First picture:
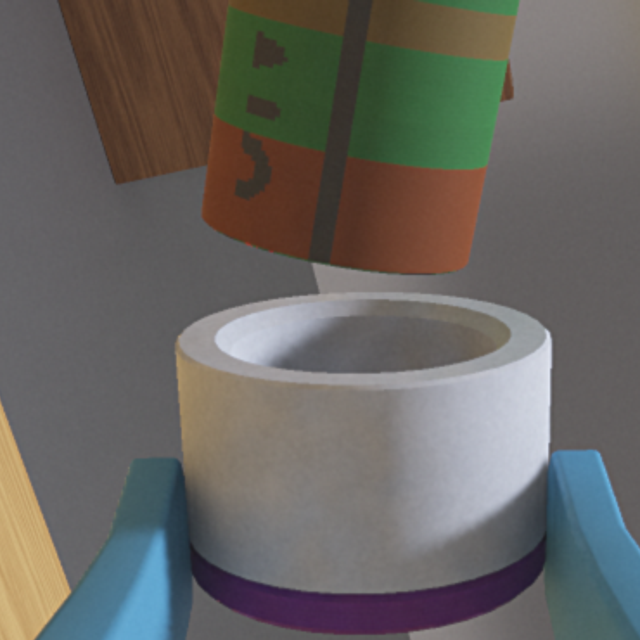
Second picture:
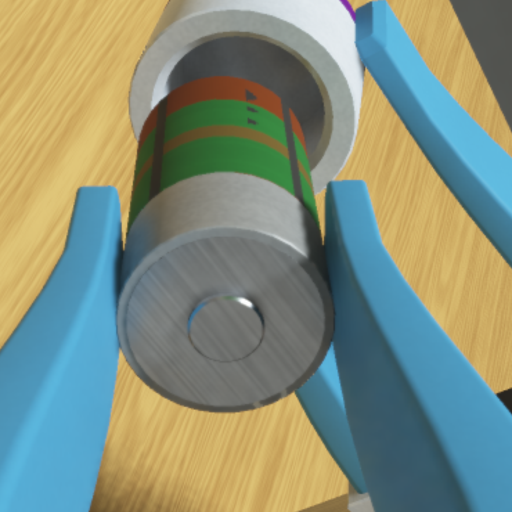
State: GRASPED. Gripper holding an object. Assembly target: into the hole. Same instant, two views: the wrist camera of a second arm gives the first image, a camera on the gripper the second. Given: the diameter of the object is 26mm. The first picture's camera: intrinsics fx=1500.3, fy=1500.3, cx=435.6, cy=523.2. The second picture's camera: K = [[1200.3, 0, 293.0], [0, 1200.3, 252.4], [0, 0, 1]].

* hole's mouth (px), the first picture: (363,333)
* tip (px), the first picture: (335,240)
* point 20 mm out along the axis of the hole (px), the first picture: (358,126)
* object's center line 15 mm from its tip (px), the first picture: (361,81)
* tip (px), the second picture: (222,155)
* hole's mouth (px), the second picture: (241,116)
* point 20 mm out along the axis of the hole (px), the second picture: (222,179)
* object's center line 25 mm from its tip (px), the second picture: (223,228)
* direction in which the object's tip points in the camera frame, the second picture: [-0.06, -0.47, 0.88]
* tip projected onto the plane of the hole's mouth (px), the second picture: (231,126)
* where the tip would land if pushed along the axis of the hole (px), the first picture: (338,335)

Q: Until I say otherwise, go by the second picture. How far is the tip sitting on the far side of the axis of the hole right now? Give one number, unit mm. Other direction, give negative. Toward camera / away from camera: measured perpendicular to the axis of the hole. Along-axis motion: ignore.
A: 2.3

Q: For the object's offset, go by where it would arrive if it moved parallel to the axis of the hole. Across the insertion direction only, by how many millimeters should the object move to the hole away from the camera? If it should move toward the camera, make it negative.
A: -2.3 mm

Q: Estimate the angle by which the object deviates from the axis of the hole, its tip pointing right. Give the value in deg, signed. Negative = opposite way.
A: -8

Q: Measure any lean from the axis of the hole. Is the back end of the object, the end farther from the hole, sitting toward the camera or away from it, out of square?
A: Toward the camera

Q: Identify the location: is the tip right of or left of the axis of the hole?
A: left

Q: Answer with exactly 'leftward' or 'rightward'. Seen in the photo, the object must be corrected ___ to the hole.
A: rightward

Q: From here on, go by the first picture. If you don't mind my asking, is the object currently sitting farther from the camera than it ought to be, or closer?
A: closer

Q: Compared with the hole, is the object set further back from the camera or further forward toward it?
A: Further forward

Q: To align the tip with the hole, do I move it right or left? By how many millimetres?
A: right, 2.5 mm

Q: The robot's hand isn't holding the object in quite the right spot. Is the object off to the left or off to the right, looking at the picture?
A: It's off to the left.
